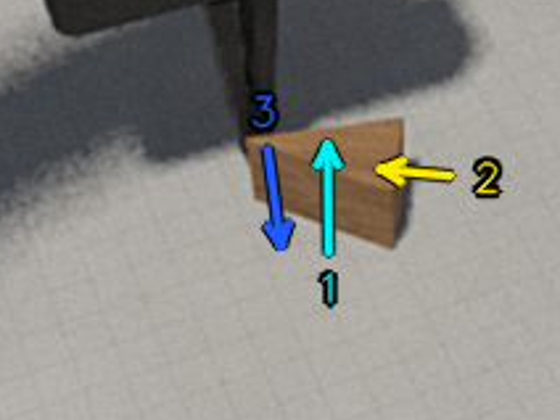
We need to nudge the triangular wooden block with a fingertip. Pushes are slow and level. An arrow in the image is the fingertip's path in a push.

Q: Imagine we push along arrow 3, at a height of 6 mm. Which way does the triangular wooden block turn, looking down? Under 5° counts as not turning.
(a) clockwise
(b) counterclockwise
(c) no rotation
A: b
